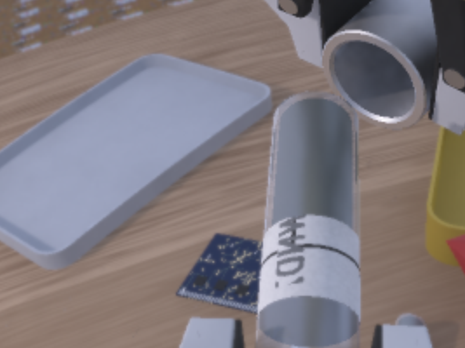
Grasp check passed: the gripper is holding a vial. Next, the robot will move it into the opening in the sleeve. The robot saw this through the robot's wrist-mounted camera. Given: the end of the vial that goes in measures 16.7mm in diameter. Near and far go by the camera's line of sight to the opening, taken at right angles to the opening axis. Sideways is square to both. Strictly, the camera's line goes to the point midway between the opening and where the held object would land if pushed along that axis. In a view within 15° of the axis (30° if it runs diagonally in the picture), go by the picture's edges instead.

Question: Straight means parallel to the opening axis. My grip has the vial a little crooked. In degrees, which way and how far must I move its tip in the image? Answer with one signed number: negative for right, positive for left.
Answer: -28°

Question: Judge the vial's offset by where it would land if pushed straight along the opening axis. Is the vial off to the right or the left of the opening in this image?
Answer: The left

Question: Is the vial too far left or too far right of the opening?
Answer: left

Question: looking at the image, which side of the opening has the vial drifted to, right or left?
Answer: left

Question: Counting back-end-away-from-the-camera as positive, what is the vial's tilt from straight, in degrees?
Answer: -18 degrees

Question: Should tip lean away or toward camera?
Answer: toward
